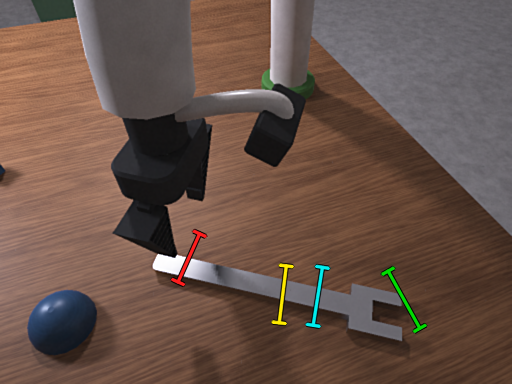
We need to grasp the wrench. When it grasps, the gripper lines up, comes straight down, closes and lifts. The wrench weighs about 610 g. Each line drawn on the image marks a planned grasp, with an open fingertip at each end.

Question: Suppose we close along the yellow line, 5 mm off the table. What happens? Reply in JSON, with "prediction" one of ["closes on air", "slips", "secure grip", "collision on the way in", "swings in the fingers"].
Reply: {"prediction": "secure grip"}
